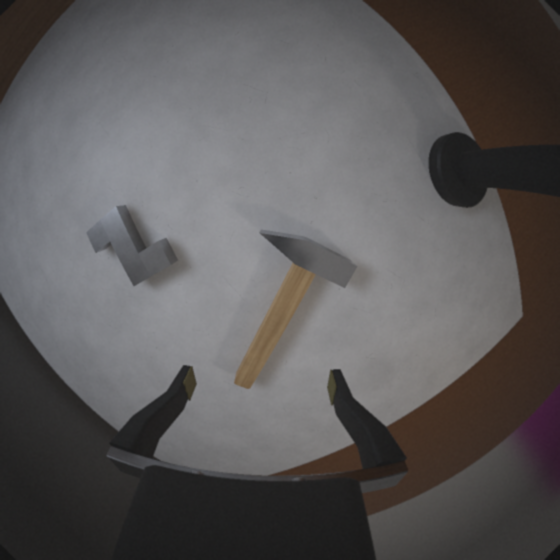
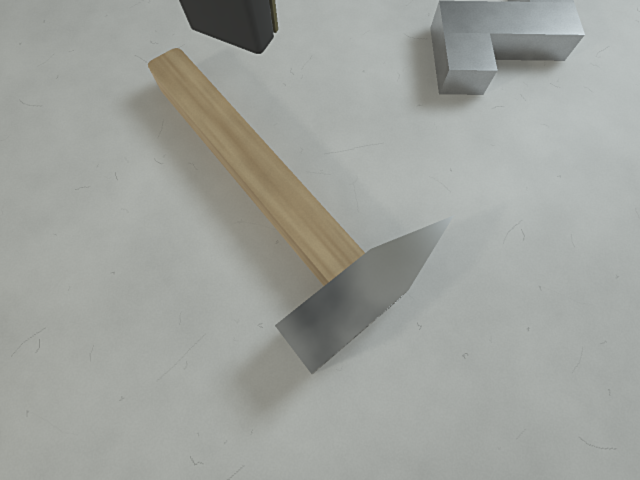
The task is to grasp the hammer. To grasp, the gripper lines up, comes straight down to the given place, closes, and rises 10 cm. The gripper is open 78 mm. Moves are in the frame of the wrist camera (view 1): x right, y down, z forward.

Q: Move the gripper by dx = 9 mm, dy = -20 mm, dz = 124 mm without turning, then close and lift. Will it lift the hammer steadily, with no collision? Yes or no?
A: No

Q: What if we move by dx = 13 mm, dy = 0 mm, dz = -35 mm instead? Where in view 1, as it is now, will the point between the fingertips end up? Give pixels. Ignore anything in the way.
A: [283, 410]

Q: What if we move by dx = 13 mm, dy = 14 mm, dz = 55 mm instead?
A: [282, 367]
